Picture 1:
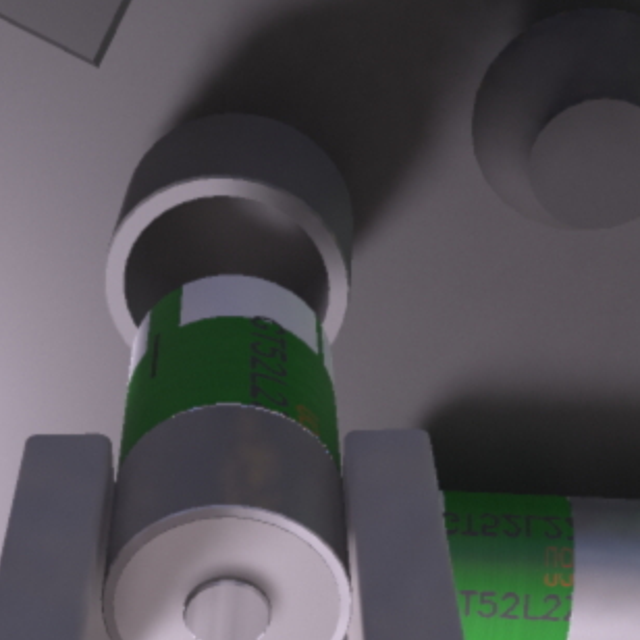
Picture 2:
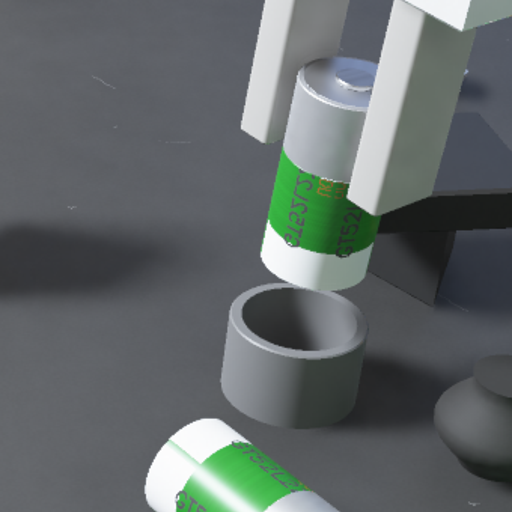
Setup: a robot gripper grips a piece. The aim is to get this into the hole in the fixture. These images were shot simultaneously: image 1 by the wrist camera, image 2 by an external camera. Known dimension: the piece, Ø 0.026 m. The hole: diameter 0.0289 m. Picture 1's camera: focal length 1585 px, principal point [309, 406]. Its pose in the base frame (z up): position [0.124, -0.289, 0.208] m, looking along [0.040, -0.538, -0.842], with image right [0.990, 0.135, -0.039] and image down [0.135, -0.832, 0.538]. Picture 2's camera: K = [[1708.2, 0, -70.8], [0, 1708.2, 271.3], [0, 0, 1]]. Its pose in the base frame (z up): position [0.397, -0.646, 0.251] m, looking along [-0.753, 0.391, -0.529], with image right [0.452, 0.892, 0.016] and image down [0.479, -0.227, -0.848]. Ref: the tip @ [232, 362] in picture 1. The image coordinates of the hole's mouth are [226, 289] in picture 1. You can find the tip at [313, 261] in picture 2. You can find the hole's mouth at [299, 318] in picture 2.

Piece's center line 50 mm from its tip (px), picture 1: [227, 609]
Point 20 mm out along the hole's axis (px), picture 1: [213, 363]
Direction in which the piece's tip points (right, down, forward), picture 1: [-0.03, -0.53, 0.85]
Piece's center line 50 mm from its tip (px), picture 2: [355, 82]
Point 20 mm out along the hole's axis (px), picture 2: [309, 250]
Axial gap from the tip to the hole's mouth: 18.4 mm
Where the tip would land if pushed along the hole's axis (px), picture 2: [303, 323]
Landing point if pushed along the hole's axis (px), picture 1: [242, 294]
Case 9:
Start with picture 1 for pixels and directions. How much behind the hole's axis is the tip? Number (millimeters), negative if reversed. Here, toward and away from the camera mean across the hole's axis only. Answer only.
0.3
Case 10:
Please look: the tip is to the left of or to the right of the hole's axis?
Right
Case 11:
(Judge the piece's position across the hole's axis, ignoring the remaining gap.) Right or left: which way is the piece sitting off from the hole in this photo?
right
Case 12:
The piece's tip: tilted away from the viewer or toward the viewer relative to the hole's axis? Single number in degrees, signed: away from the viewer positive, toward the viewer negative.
1
